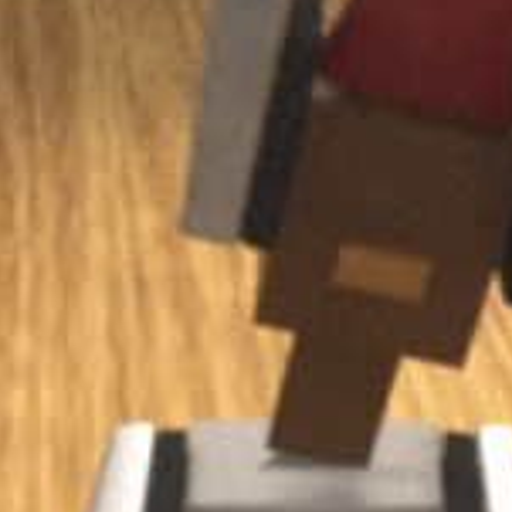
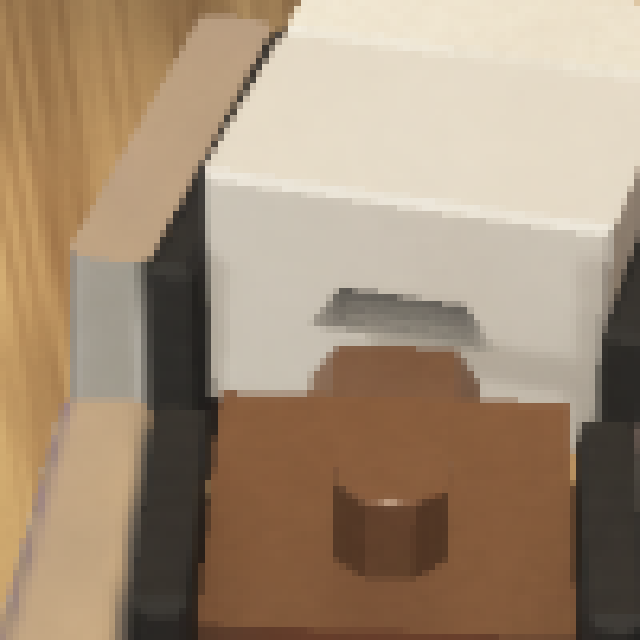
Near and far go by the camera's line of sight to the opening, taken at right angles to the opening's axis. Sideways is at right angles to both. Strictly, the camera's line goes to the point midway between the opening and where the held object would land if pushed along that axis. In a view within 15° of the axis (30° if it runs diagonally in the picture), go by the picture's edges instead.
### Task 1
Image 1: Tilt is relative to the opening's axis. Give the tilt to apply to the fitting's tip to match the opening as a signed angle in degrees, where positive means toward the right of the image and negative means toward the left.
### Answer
+12.9°
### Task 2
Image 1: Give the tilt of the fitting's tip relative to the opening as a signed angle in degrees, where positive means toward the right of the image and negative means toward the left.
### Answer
-12.9°
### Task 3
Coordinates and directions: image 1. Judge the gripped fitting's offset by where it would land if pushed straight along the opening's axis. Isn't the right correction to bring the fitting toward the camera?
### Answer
No
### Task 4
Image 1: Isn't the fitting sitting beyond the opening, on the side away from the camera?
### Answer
No
